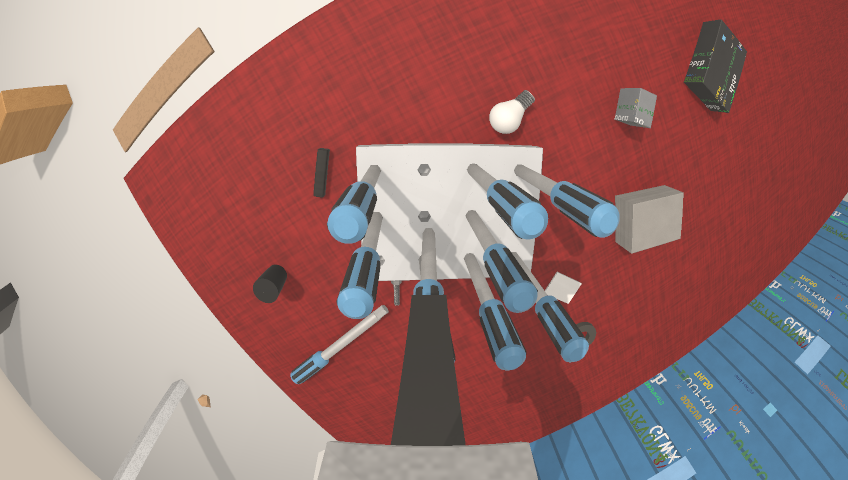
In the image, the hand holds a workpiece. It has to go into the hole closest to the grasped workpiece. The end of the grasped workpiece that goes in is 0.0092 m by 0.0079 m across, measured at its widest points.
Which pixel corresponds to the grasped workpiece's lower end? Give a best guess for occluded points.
(428, 232)
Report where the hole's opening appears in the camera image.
(424, 216)
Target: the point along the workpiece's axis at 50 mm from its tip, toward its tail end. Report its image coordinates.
(428, 261)
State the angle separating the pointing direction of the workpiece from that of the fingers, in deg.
0°
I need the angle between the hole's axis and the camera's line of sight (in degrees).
18°
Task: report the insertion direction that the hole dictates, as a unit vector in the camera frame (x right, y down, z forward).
[-0.05, -0.36, 0.93]
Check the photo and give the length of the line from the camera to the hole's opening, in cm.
25.6 cm
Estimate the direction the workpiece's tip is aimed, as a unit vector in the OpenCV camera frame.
[0.01, -0.37, 0.93]
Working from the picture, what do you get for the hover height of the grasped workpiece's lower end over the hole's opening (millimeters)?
6 mm
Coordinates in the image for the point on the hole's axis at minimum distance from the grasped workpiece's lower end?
(424, 219)
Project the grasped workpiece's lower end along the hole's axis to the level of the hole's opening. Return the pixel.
(428, 230)
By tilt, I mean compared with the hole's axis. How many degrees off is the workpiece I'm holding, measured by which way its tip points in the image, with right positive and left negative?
4°
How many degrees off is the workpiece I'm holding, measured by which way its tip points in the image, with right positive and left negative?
4°
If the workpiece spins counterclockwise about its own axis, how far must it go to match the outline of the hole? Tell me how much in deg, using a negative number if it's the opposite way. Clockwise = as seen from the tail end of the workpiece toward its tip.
0
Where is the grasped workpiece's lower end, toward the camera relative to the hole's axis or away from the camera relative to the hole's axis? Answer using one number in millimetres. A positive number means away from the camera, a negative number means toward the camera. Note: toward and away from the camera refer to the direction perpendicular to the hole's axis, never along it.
11
